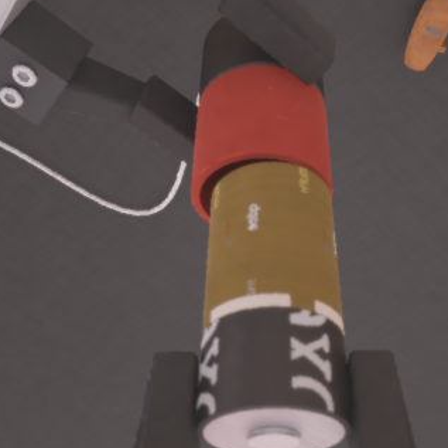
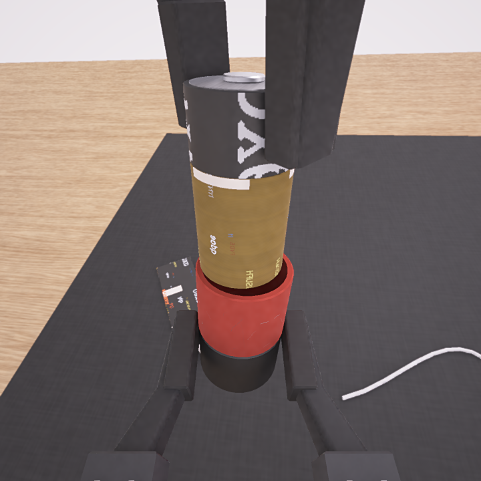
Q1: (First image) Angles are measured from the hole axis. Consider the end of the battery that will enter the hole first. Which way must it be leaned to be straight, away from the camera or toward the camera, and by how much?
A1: Toward the camera, 3°

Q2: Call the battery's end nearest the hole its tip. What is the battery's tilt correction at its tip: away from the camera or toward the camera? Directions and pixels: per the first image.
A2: The tip needs 3° toward the camera.

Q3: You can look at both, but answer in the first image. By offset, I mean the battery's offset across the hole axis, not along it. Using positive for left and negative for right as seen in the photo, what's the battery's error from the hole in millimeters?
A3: -2.1 mm

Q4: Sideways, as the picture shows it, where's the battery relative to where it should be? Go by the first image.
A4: Too far right
